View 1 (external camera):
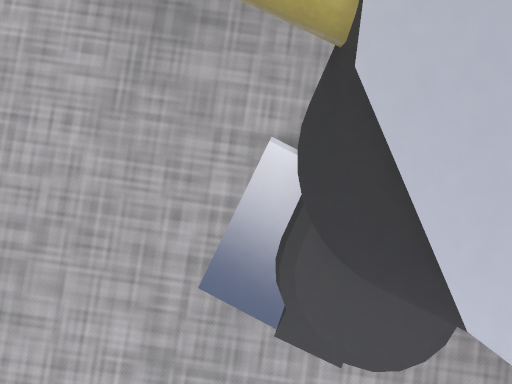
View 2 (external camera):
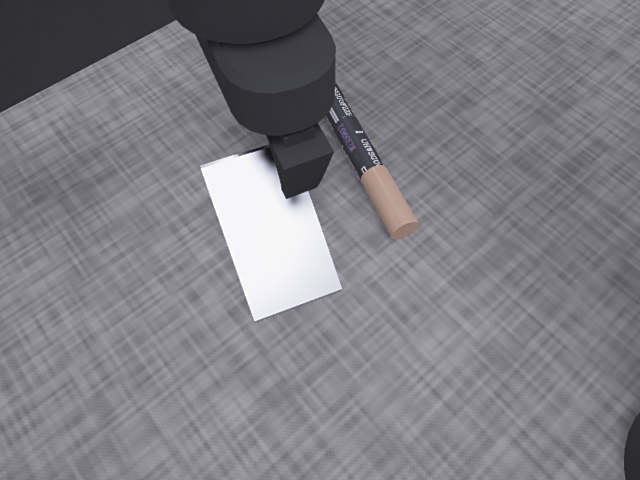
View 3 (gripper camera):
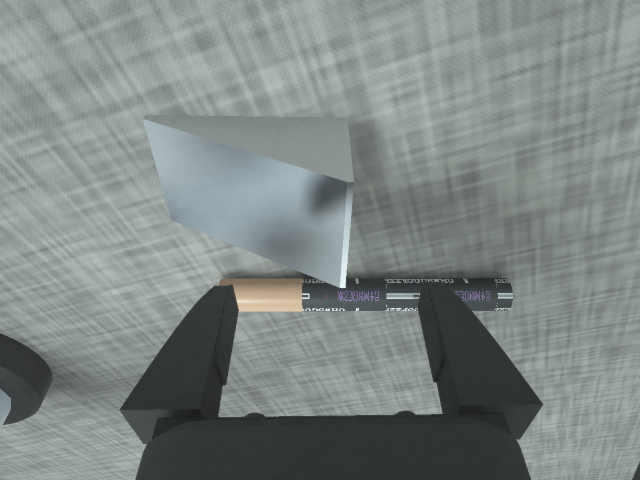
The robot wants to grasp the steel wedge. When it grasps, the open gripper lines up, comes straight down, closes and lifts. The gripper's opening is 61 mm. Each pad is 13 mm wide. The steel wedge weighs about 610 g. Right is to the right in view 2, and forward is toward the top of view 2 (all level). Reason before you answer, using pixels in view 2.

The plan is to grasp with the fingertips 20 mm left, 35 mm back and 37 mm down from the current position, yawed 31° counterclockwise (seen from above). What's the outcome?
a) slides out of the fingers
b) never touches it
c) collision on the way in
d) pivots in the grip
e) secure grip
Open fingertips: (193, 208) and (284, 268)
Their height above the table: 17 mm
Way in: clear.
The fingers overlap it by 19 mm from their tips.
They meet a corner or a slope.
That's too steep for friction to hold.
Answer: a
